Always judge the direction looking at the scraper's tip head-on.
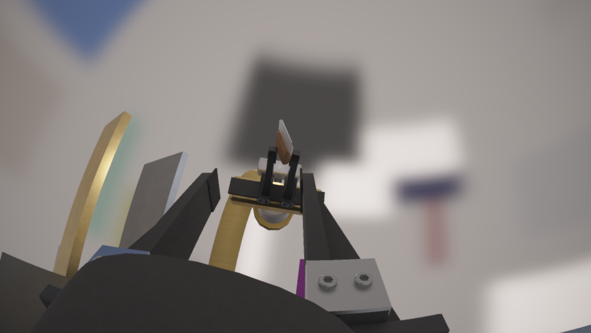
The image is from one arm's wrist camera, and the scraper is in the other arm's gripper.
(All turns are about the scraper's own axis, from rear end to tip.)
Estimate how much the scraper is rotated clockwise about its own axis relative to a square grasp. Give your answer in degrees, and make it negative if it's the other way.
-32
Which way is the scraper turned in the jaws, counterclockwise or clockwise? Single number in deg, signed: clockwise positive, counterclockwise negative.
-32
